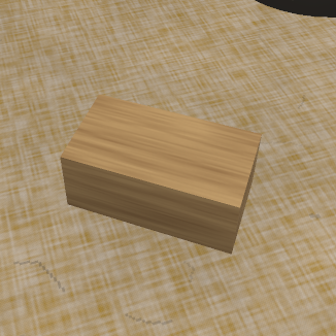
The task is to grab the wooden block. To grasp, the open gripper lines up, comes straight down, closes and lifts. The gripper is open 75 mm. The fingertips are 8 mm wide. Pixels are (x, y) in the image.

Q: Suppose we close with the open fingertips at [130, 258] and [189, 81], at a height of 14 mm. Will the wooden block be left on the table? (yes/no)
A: no
